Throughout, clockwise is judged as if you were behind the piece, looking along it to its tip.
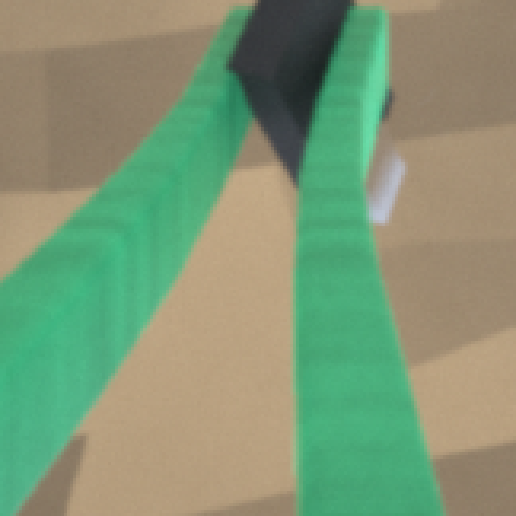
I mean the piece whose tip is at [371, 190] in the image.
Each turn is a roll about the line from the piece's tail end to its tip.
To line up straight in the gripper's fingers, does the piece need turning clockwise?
No

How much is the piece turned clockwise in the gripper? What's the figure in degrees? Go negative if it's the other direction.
17
